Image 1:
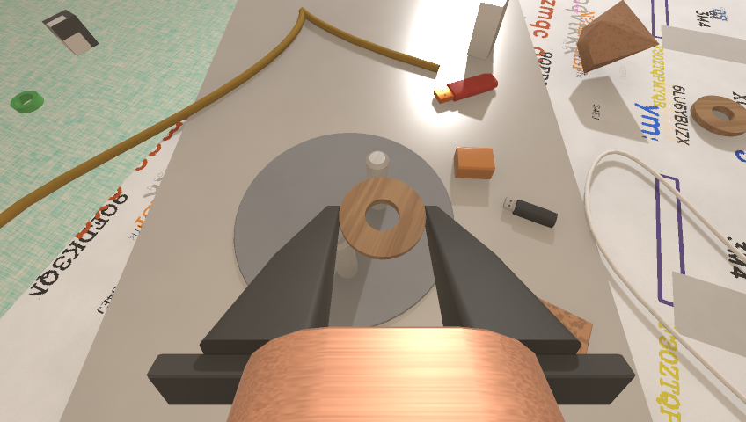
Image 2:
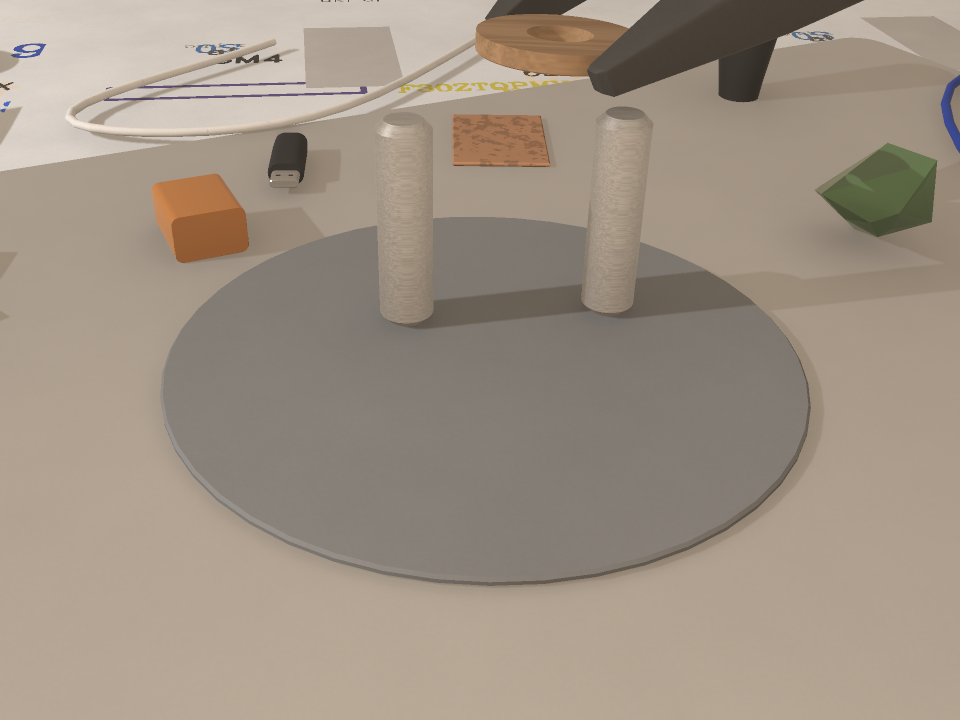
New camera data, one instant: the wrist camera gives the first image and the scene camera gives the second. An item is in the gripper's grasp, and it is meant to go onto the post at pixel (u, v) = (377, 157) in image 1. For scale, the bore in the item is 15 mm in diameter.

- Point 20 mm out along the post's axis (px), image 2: [401, 23]
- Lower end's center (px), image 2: [558, 53]
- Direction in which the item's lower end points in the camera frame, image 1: [0.00, 0.43, 0.90]

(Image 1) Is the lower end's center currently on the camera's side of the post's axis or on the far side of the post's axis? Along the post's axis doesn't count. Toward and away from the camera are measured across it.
Camera's side
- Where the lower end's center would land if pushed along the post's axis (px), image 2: [556, 88]
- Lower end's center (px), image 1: [382, 218]
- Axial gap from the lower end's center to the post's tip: 8.0 mm
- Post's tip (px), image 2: [403, 118]
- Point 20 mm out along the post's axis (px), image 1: [376, 131]

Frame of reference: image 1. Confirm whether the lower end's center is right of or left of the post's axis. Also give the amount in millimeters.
Right, 1.9 mm

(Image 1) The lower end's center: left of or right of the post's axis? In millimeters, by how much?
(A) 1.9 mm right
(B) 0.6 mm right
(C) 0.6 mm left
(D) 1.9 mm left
A

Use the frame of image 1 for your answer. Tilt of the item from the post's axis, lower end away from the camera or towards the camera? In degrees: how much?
Away, 3 degrees

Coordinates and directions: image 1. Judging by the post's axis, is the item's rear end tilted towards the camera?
Yes

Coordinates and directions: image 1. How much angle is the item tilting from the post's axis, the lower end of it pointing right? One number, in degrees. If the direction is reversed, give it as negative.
-2

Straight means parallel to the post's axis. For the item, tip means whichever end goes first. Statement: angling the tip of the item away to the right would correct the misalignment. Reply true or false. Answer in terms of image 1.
true
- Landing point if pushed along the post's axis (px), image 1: [382, 226]
